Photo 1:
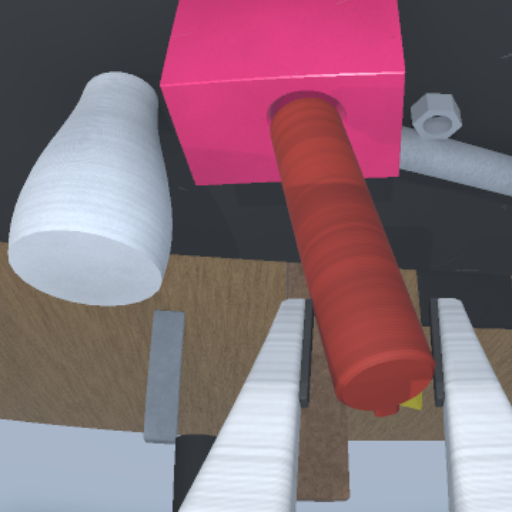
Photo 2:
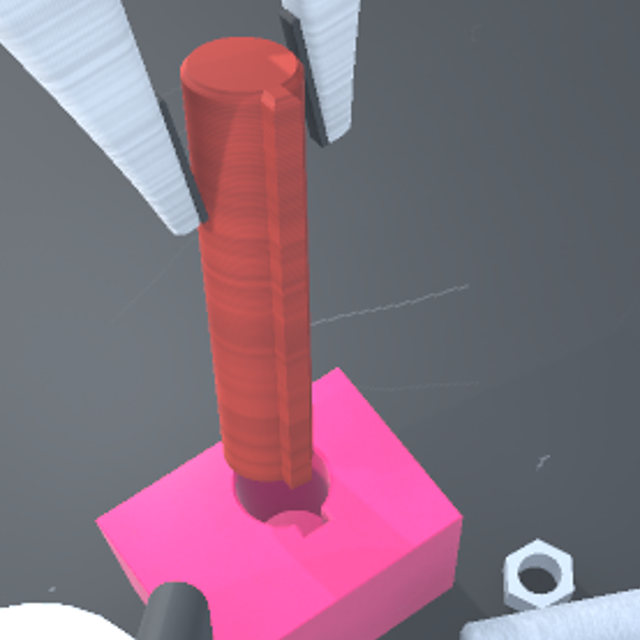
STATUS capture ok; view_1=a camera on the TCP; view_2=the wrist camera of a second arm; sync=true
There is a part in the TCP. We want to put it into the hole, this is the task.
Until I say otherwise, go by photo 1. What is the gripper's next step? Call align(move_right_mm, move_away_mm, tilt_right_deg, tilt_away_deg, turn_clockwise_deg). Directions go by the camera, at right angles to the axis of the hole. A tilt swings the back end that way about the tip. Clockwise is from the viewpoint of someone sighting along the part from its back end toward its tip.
align(0.4, 4.2, -11, 14, 0)
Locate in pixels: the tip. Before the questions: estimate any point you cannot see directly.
(305, 125)
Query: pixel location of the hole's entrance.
(306, 117)
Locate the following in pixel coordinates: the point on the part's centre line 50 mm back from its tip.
(347, 260)
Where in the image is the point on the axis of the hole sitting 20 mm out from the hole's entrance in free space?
(305, 175)
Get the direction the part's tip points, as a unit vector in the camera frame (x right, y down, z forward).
[-0.26, -0.70, 0.67]
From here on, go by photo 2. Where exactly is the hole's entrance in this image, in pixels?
(282, 481)
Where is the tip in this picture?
(268, 453)
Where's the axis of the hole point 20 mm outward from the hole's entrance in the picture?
(273, 435)
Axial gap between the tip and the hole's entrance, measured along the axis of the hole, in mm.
6.4 mm
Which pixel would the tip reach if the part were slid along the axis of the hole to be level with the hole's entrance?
(271, 467)
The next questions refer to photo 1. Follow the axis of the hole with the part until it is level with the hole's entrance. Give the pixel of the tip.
(305, 107)
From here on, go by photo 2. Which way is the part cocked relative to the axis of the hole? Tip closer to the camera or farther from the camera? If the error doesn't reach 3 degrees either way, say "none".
closer
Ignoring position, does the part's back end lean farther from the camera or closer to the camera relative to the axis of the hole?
farther
